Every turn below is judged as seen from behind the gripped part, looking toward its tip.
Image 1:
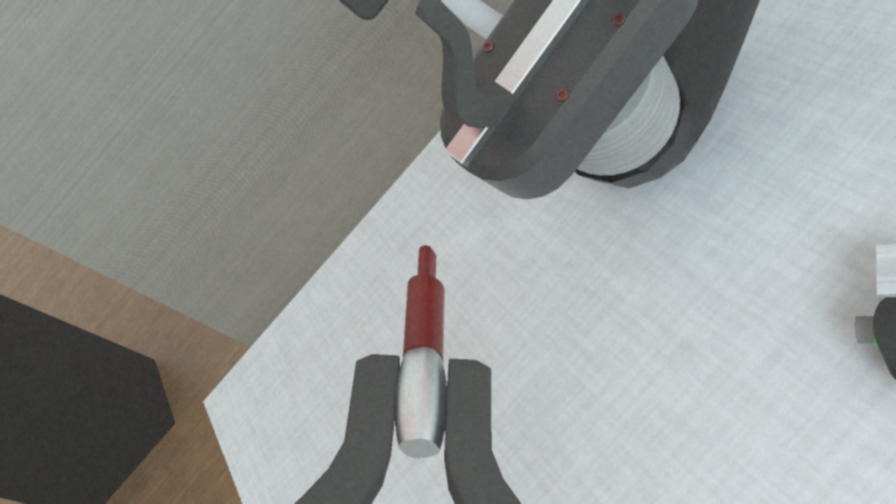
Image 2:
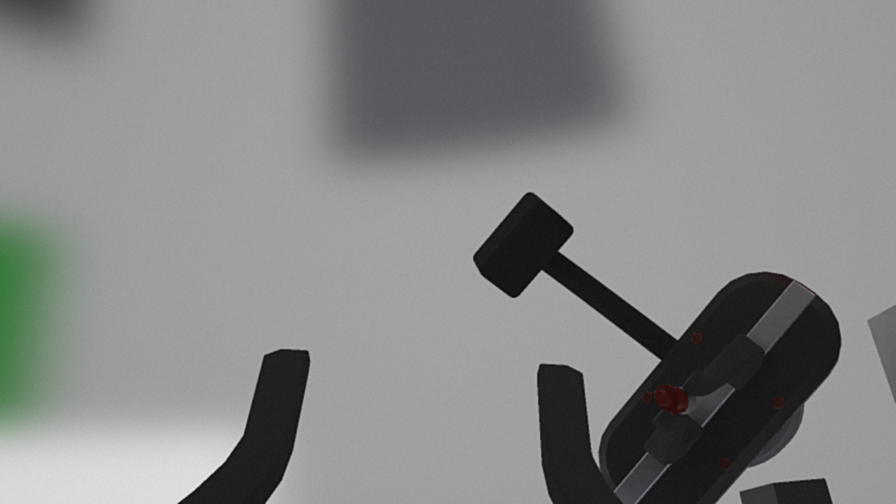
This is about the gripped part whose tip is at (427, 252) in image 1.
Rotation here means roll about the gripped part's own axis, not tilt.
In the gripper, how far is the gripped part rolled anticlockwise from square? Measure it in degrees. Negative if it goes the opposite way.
26
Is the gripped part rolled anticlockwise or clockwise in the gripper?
anticlockwise
